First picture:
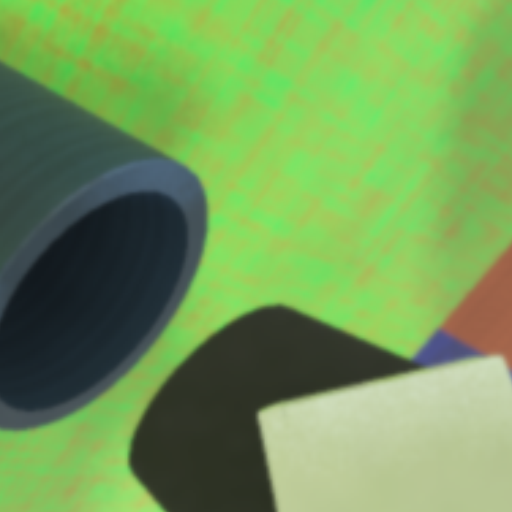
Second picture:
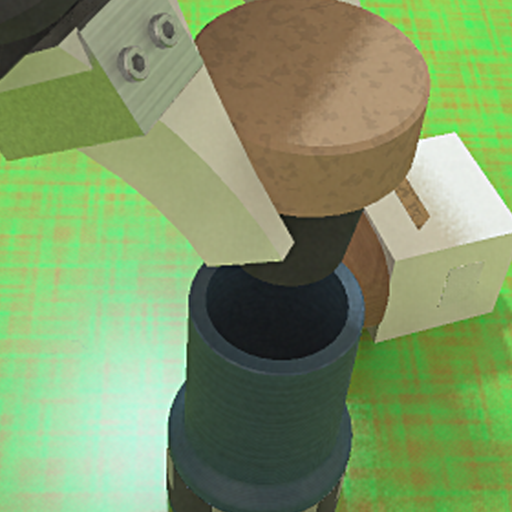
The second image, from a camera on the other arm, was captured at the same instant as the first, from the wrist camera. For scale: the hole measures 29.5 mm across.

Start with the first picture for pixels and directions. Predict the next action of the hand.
It's lined up and straight, so slide it straight in.

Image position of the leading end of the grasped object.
(213, 398)

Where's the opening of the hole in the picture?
(89, 309)

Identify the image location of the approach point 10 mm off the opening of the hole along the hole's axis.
(150, 354)

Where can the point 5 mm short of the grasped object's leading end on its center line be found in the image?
(250, 425)

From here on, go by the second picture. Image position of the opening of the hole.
(277, 300)

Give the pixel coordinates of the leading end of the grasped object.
(286, 239)

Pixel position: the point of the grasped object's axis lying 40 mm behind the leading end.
(307, 78)

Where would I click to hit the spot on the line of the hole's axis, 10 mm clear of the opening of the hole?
(281, 269)

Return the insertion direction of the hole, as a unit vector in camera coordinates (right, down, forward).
[-0.07, 0.68, 0.73]

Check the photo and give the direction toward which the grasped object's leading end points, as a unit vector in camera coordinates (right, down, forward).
[-0.06, 0.69, 0.72]

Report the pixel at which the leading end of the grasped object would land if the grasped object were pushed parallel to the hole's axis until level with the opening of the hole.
(278, 301)

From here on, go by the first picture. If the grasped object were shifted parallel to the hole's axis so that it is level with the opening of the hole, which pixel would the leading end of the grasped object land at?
(91, 307)
